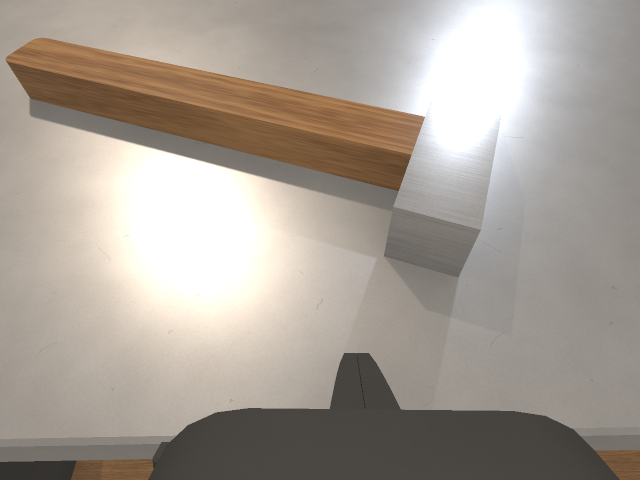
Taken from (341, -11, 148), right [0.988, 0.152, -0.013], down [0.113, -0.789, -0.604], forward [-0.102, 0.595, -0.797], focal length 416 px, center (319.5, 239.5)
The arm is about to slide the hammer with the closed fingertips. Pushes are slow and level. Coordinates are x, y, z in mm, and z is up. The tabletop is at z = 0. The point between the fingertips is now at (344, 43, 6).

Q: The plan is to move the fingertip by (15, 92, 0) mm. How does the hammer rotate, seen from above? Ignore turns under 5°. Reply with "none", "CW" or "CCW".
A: none

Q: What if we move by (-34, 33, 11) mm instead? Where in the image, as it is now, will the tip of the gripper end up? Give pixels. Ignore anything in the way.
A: (277, 257)

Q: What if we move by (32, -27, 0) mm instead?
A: (454, 465)
